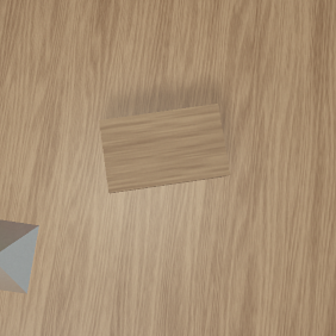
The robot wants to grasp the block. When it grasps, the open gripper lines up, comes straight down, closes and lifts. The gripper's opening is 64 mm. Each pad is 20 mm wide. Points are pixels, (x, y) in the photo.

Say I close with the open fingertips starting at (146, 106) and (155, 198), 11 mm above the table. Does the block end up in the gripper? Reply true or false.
true
